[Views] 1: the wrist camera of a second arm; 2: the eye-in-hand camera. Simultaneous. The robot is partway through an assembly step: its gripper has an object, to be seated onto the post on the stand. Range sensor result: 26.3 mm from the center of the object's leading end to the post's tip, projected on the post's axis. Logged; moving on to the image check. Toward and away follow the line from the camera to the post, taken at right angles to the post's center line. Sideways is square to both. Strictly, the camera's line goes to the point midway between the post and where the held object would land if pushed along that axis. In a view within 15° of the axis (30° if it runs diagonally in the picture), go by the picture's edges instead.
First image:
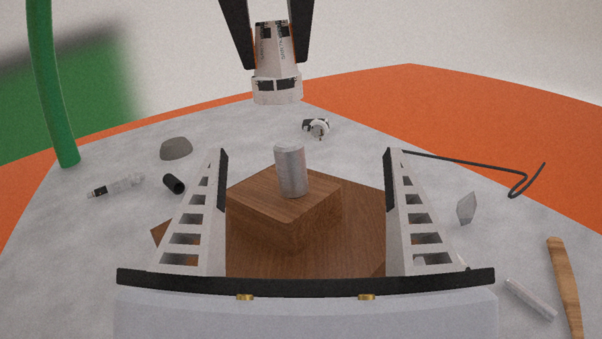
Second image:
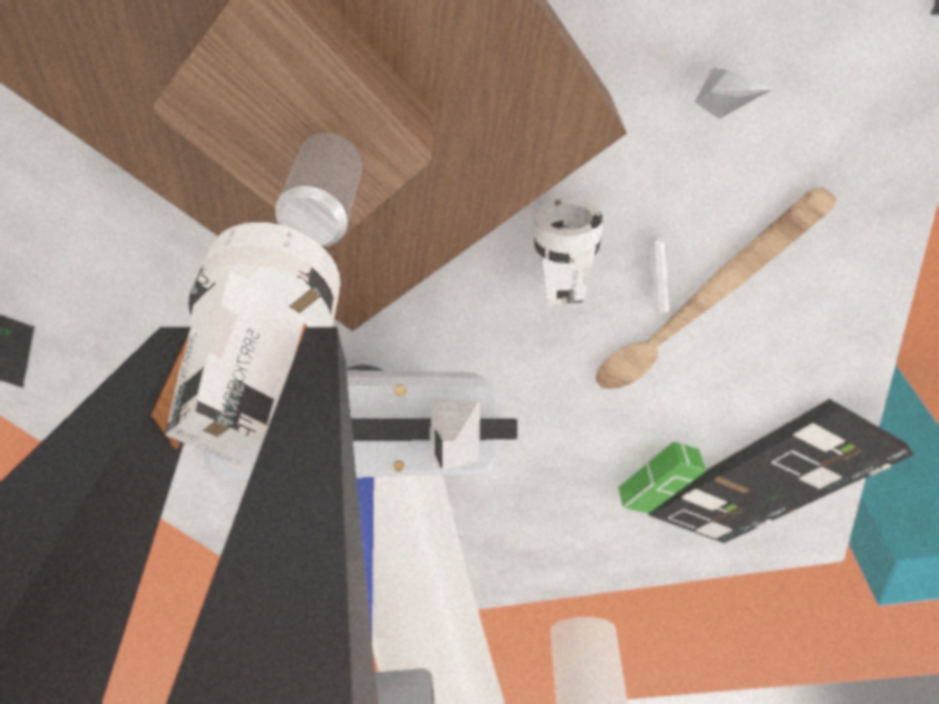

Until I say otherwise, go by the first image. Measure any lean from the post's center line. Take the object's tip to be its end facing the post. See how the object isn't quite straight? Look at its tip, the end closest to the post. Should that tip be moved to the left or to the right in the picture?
Right
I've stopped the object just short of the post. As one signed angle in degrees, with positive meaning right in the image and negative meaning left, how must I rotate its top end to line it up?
-2°
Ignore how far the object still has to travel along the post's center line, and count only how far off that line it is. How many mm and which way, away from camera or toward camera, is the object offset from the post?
3.2 mm away from the camera.
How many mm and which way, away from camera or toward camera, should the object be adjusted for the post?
3.2 mm toward the camera.
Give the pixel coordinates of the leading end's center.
(278, 98)
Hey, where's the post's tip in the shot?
(287, 142)
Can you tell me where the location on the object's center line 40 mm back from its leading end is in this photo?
(271, 28)
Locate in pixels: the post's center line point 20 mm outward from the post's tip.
(283, 110)
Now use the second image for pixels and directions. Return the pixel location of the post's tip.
(310, 222)
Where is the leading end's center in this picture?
(275, 275)
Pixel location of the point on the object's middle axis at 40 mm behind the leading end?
(229, 422)
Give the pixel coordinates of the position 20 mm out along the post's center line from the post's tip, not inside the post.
(293, 269)
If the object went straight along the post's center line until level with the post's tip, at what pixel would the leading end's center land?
(299, 211)
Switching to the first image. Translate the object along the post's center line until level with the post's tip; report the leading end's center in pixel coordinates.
(284, 141)
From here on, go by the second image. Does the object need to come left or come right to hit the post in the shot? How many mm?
Right, 3.3 mm
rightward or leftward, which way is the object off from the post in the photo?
leftward
